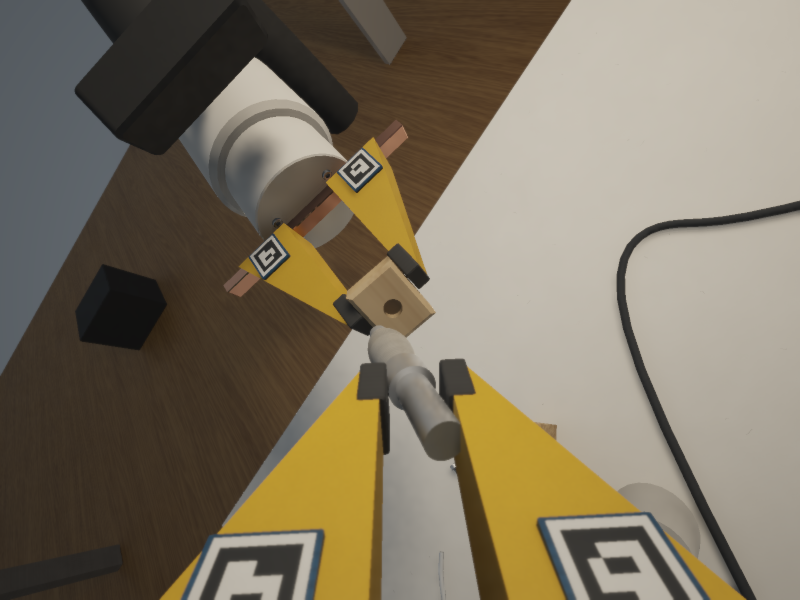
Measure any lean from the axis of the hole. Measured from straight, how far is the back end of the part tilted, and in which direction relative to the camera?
2.1°, away from the camera

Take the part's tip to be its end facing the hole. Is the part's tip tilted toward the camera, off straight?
Yes.

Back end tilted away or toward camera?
away

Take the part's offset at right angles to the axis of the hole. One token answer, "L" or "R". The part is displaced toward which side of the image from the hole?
L

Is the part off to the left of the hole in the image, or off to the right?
It's off to the left.

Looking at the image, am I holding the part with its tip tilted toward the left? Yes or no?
Yes

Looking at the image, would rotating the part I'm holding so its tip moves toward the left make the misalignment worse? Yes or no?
Yes

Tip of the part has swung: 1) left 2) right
1

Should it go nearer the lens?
Yes

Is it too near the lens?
No

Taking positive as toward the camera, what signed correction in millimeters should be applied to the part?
+6 mm
